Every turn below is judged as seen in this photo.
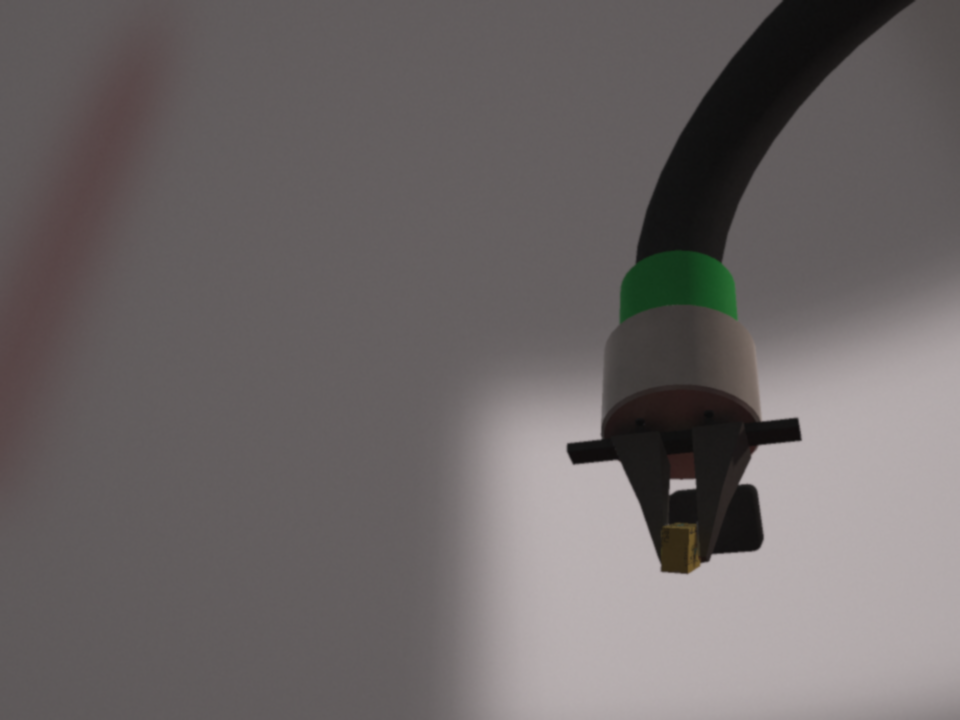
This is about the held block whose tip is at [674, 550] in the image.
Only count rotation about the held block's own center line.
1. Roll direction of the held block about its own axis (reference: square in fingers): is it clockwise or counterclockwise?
clockwise

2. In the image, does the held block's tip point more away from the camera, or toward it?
toward
